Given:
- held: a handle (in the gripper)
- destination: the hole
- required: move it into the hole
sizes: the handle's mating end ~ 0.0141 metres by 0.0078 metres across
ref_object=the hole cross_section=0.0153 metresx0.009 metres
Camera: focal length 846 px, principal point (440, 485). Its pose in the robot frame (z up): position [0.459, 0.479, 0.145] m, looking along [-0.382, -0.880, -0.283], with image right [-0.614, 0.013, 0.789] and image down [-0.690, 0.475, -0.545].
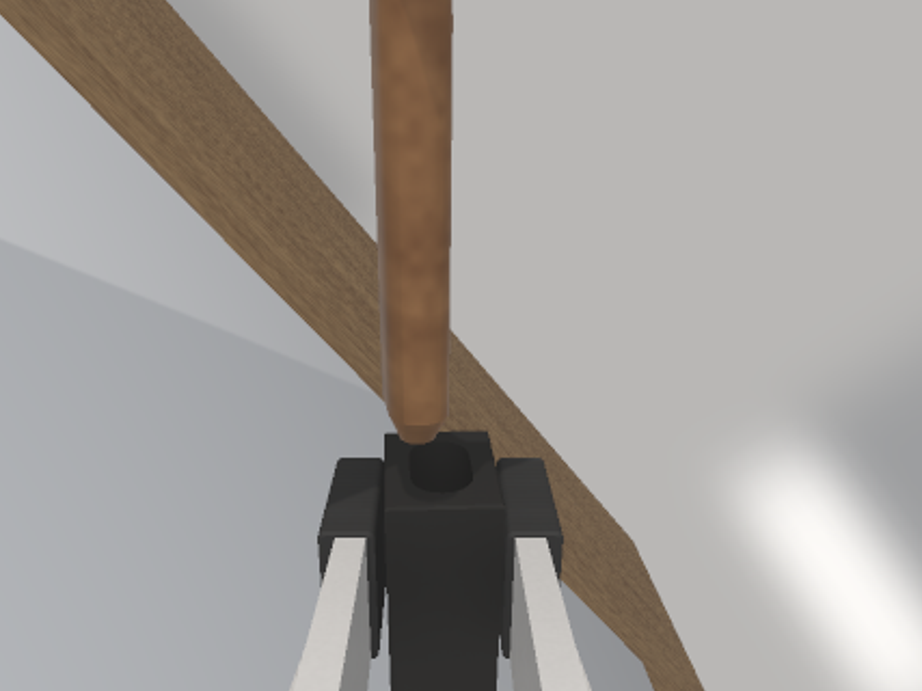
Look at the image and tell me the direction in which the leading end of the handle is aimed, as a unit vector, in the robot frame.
[-0.79, -0.04, -0.62]

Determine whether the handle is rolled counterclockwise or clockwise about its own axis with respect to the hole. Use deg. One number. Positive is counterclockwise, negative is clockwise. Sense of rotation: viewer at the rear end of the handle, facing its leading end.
+7

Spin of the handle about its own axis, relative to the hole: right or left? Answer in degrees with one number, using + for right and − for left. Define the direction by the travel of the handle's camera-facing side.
+7

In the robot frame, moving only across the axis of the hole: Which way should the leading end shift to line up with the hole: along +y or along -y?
-y

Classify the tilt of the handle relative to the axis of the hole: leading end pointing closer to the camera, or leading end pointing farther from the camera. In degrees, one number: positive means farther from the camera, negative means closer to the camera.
0

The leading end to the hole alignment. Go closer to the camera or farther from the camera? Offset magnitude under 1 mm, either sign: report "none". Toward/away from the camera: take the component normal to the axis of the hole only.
Farther

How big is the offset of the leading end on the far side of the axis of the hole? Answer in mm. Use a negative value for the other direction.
-6

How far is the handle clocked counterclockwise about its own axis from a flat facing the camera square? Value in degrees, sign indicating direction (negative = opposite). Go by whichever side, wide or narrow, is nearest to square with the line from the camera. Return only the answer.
+9

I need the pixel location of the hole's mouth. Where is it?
(440, 465)

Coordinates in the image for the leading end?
(415, 429)

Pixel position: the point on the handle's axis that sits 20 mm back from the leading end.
(413, 281)

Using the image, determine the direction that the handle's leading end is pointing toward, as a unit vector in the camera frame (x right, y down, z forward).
[0.00, 0.86, 0.51]

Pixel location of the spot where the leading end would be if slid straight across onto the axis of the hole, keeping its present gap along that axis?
(440, 408)

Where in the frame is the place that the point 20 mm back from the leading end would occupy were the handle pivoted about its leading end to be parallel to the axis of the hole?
(413, 281)

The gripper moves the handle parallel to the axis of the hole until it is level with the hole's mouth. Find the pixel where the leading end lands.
(415, 488)

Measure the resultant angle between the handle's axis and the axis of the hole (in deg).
0

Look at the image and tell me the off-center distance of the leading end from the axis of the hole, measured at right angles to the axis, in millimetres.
7
